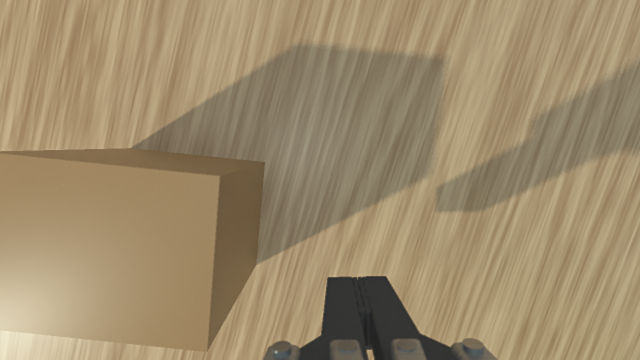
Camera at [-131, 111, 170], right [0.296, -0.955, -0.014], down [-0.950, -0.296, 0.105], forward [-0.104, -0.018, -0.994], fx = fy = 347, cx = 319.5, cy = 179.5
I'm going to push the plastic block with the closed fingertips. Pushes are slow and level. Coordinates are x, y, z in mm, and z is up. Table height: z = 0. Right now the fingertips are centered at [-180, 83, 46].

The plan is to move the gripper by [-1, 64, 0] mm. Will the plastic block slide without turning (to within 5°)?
Yes.

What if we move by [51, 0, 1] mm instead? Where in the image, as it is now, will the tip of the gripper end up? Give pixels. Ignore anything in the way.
[401, 163]

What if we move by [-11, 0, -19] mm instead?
[345, 298]

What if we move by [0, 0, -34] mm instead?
[350, 261]

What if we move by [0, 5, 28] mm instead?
[349, 328]

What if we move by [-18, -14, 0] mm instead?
[376, 345]
